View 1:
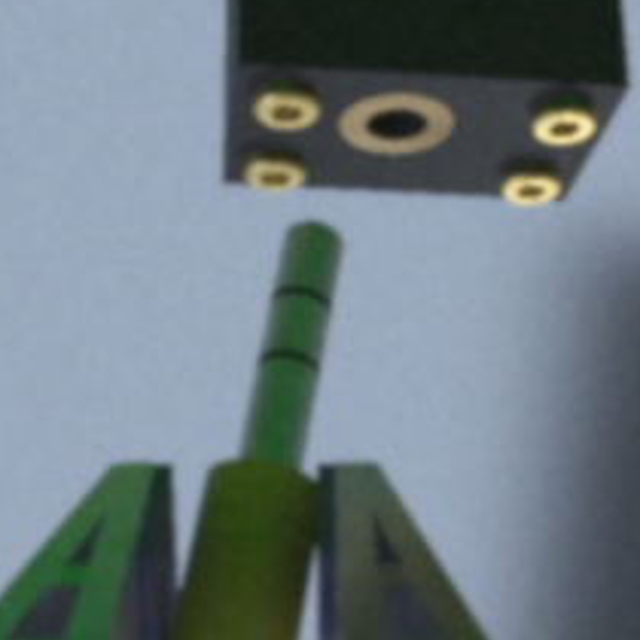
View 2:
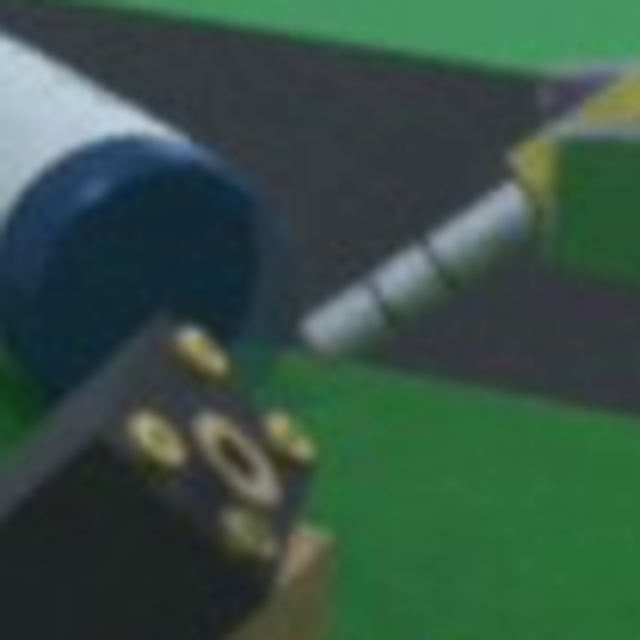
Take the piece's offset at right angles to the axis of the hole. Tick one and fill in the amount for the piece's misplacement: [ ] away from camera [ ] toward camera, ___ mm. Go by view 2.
Away from camera, 8 mm
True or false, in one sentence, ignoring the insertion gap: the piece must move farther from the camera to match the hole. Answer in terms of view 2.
False, it must not move farther from the camera.
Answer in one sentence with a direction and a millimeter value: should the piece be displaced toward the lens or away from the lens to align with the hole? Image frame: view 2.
It should be displaced 8 mm toward the lens.
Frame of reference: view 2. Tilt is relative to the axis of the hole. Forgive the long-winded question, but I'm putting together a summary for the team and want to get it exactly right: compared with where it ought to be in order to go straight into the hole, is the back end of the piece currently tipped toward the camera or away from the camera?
Away
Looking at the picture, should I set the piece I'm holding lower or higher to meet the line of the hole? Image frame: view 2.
lower
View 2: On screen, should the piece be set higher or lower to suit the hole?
lower
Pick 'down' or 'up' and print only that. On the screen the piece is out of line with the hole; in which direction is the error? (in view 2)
up
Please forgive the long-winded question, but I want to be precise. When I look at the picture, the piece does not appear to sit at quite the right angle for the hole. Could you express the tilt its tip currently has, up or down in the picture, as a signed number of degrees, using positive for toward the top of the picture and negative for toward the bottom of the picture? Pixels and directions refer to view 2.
+7°
